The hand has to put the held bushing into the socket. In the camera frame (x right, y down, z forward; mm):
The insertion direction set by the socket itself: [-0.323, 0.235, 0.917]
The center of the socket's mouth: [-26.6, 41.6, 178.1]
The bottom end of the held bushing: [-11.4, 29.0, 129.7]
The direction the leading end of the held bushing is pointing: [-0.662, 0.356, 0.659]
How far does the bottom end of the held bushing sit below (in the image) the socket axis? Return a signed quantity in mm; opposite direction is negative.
-0.2

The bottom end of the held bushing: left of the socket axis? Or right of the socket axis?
Left

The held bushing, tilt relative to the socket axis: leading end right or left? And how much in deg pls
23° left

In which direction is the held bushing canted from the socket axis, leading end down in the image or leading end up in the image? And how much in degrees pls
10° down
